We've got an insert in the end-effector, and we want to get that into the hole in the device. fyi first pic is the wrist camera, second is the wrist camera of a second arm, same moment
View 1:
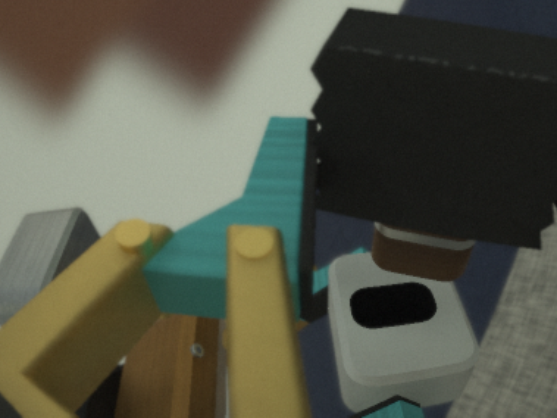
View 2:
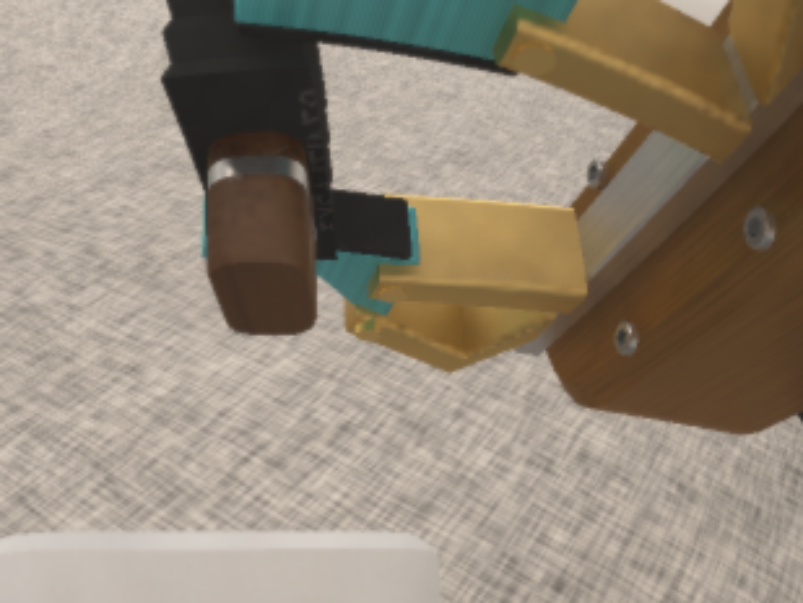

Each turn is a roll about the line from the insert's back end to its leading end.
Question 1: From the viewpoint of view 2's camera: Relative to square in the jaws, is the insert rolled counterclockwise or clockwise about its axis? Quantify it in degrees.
counterclockwise, 16°
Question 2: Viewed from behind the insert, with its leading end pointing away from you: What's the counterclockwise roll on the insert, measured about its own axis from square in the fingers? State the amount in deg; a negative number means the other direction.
-16
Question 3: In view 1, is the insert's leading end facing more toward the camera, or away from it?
away
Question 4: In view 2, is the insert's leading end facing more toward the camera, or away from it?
toward
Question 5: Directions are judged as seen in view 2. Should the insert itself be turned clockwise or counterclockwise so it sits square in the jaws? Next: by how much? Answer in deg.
clockwise, 16°
